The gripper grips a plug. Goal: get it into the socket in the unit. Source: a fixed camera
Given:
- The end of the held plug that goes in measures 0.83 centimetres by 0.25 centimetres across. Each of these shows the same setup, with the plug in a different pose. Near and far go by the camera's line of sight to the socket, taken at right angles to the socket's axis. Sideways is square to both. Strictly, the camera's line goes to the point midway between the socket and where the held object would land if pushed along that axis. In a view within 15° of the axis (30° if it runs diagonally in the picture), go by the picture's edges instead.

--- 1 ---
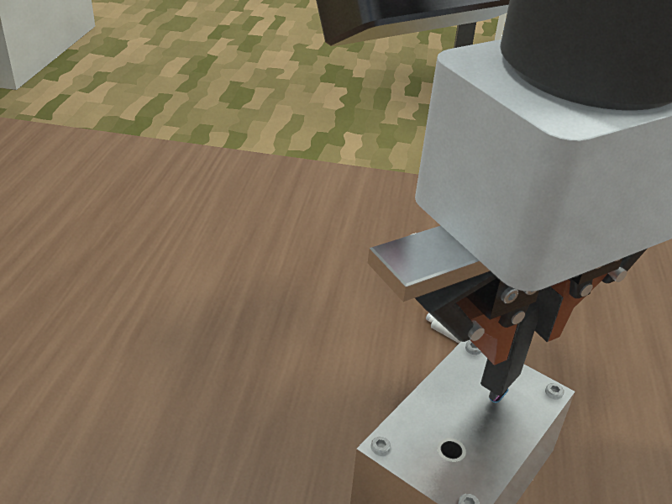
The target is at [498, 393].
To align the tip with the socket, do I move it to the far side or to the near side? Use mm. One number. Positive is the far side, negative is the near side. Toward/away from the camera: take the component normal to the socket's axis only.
2.1
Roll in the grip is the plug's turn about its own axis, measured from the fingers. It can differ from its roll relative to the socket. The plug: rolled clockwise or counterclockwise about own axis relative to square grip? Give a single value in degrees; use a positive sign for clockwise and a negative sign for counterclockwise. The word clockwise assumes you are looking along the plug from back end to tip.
-20
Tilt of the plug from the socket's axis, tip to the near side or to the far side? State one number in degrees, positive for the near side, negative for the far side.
-1
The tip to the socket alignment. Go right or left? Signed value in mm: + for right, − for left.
0.9

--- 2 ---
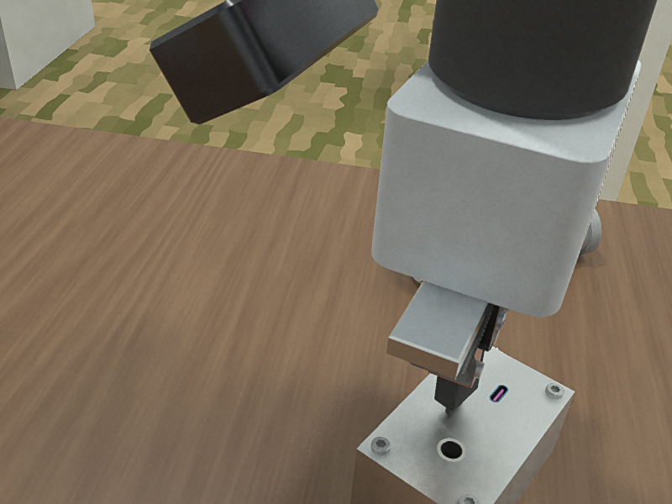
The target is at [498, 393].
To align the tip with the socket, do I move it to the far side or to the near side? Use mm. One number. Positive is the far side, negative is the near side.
12.3
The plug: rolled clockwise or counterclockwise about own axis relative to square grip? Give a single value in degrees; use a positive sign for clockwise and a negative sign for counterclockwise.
19
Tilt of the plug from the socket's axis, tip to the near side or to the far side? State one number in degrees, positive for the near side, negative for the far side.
-3
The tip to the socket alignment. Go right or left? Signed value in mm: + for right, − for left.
13.5

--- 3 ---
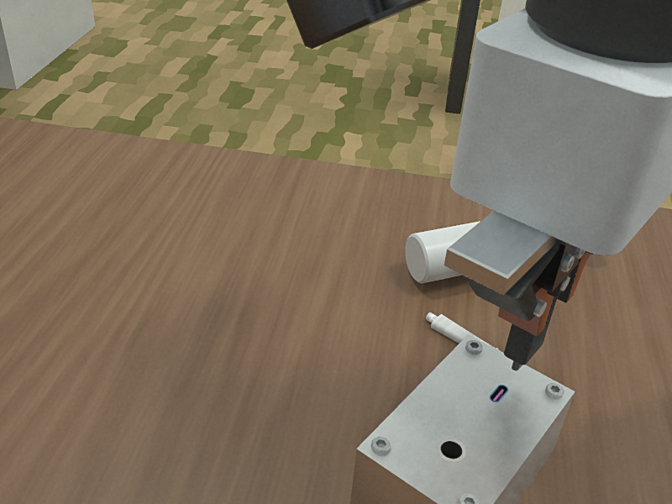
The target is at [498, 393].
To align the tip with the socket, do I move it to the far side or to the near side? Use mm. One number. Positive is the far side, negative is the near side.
-7.8
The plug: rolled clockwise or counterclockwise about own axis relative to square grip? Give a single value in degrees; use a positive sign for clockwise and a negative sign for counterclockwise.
0
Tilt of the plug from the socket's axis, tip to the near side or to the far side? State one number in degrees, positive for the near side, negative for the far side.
0
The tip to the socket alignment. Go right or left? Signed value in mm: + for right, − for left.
-3.7

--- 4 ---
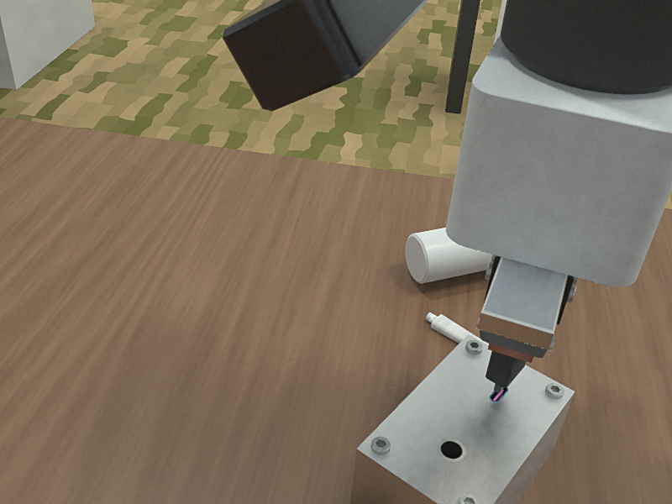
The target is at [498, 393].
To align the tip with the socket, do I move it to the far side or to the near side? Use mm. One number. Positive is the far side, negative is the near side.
0.0
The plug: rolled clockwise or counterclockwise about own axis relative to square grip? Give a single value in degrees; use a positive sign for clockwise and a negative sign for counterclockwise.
17
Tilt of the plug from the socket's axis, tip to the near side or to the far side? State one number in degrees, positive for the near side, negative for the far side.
0
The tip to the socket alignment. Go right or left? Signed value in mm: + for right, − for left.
0.0

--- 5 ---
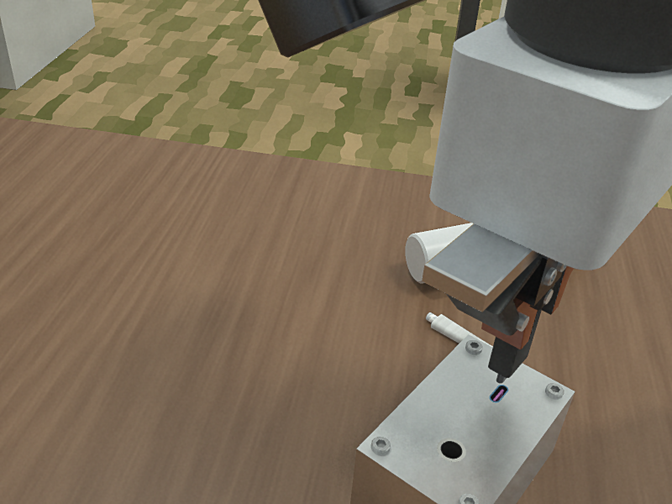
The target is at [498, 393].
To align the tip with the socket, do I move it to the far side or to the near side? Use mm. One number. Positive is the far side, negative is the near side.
0.0
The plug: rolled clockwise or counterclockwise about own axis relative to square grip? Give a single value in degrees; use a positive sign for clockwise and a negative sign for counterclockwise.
0
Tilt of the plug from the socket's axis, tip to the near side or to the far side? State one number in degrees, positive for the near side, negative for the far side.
0
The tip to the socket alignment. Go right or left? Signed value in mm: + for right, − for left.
0.0
